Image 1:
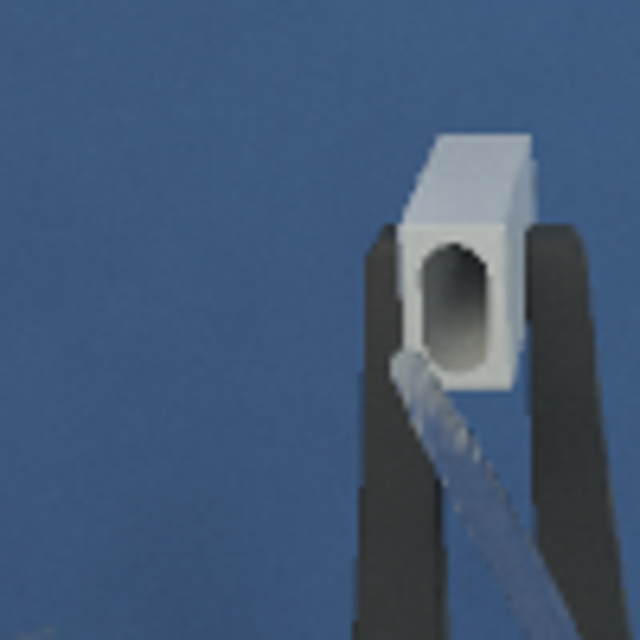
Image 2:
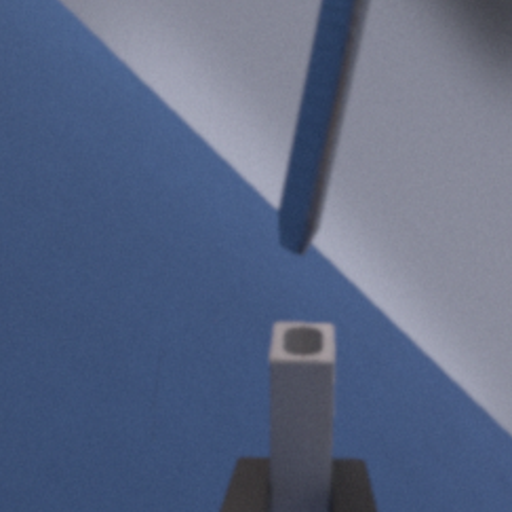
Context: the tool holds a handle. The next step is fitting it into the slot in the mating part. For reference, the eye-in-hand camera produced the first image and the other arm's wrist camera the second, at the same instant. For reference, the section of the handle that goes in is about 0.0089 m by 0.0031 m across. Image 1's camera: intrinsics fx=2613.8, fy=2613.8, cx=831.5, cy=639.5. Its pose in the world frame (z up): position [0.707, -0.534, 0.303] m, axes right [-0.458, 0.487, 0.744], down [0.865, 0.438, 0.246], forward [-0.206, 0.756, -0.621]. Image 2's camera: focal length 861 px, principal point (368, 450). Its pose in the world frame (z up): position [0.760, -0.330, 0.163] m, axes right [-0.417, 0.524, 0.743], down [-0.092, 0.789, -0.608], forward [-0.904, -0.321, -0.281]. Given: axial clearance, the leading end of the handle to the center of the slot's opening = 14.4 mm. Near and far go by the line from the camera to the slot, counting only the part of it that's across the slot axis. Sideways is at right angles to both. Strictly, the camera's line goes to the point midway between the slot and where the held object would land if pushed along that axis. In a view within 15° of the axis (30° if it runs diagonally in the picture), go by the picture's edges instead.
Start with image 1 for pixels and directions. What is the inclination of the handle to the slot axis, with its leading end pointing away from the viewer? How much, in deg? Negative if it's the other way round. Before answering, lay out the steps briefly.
Leading end at (422, 387)
50 mm back along its center line: (502, 540)
If it were straight, that would be at (347, 613)
The difference has a component of 109.6 px toward the viewer
At about 14.27 px/mm, that's 109.6 / 14.27 = 7.7 mm
Its rear end leans asin(7.7 / 50) = 9° that way, so its leading end points away from the viewer
=> 9
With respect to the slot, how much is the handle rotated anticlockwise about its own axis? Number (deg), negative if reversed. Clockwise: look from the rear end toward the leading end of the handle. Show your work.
Across its leading end, its midline runs from (412, 393) to (431, 381)
Matched to the slot, that would run from (410, 388) to (433, 386)
So it's rolled about 29° anticlockwise
=> 29
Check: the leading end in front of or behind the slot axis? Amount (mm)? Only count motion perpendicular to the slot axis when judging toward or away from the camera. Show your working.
Image 1: leading end at (422, 387), slot at (455, 309)
Image 2: leading end at (291, 249), slot at (303, 340)
Let g be the gap along the axis, d the offset away from image 1's camera, and s the offset to the right in image 1
s ≈ -0.6 mm
In image 1 it looks 7.0 mm out along the axis: 0.28 g + 0.96 d = 7.0
In image 2 it looks 12.4 mm out along the axis: 0.93 g - 0.35 d - 0.13 s = 12.4
Solving: g = 14.4 mm, d = 3.1 mm
=> 3.1 mm behind
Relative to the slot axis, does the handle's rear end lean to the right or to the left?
Right
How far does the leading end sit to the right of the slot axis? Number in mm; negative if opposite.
-0.6
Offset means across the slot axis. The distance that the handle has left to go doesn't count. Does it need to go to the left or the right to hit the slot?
right
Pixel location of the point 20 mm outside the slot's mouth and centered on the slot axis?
(434, 375)
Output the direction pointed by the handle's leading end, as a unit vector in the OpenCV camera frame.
[-0.25, -0.29, 0.92]
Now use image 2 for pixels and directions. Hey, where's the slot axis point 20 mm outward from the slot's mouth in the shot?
(304, 204)
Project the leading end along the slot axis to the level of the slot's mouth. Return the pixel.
(291, 347)
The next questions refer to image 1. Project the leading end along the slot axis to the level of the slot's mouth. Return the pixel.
(438, 339)
